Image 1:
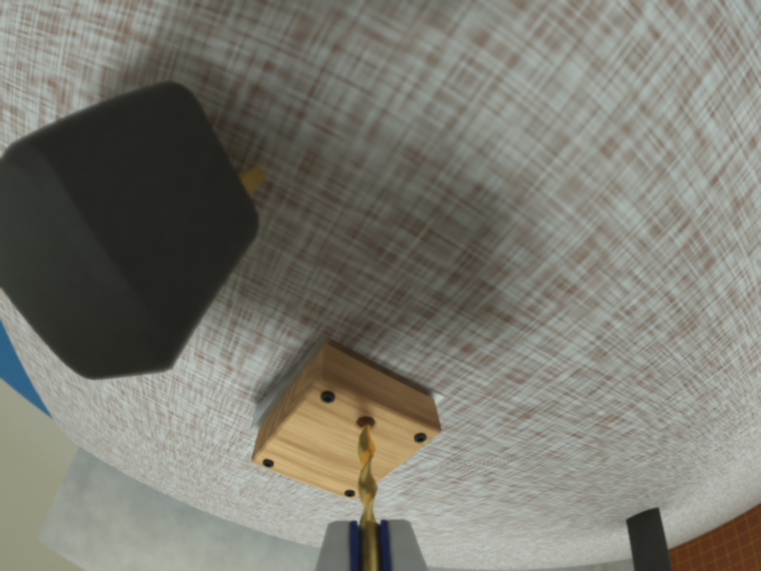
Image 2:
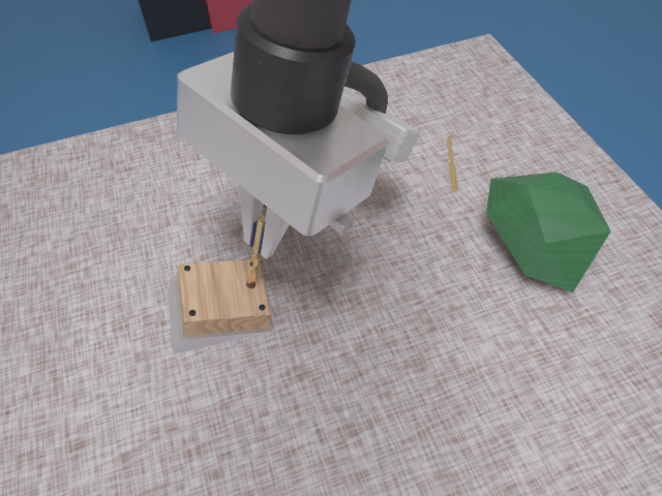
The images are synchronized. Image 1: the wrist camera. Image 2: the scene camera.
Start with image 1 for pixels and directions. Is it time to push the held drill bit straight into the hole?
Yes. It's lined up and straight, so guide it straight in.
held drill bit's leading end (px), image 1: [366, 429]
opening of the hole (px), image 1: [365, 423]
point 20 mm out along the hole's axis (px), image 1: [367, 474]
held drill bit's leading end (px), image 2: [251, 281]
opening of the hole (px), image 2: [251, 284]
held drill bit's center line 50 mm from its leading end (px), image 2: [260, 231]
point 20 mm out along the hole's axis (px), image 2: [254, 265]
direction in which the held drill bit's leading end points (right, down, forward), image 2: [-0.20, 0.65, 0.73]
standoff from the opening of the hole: 2.7 mm
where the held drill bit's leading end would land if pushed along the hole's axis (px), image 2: [251, 284]
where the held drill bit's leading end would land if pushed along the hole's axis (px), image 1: [365, 423]
